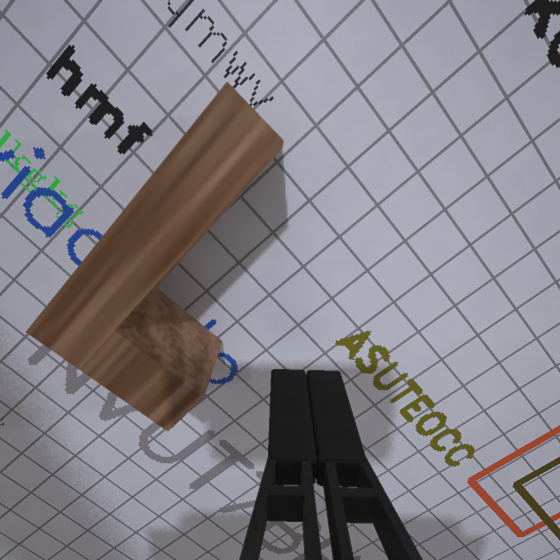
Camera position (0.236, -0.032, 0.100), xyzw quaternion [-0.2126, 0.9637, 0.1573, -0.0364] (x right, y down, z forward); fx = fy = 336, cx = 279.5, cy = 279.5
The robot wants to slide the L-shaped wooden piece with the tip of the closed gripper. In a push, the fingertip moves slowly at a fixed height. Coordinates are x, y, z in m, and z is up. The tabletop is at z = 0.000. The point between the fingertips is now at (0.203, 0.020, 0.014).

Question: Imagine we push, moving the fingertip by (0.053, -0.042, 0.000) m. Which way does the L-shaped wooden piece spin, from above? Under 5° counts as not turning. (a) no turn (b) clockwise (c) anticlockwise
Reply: c

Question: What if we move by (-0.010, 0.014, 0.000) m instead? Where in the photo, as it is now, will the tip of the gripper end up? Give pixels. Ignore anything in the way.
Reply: (314, 425)
